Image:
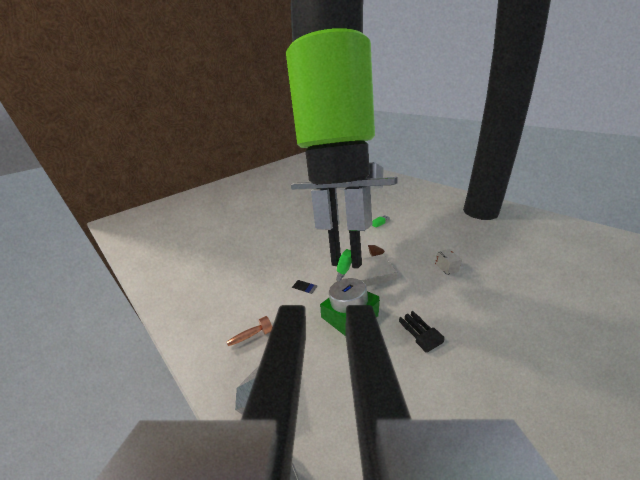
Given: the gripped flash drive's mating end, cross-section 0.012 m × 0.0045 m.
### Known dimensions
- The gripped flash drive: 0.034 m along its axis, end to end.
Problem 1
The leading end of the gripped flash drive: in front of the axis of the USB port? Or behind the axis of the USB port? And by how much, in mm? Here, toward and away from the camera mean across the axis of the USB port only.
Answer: behind, 6.8 mm

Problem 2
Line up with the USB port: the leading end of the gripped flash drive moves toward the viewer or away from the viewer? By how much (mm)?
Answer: toward, 6.8 mm

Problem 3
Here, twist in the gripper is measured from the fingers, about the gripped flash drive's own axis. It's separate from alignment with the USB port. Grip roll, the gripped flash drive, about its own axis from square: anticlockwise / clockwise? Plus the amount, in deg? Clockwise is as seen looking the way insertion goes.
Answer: Unclear from this view: somewhere between 22° clockwise and 12° anticlockwise. I'd look again from closer, or from another side.

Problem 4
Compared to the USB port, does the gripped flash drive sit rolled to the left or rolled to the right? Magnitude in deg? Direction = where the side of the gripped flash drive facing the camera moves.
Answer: Can't tell exactly from this view: somewhere between 1° right and 36° right. A closer look or another angle would help.

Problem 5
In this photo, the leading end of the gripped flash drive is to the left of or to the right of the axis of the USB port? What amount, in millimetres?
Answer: left, 5.7 mm

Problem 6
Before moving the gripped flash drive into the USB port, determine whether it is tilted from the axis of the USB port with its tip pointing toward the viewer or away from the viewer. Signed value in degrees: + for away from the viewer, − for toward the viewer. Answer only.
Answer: +11

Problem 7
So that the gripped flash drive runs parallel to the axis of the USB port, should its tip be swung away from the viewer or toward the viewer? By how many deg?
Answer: toward, 11°

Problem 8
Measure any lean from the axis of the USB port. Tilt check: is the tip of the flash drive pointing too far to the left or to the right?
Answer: left

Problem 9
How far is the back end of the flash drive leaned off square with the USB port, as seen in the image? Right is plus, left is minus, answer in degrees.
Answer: 21°
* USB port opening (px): (347, 288)
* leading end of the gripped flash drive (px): (340, 278)
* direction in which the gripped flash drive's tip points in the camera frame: [-0.19, 0.80, 0.57]
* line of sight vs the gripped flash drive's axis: 49°
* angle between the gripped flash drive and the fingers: 25°
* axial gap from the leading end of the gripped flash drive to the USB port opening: 9.5 mm
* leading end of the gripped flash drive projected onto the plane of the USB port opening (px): (341, 285)
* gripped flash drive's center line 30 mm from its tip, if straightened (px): (335, 253)
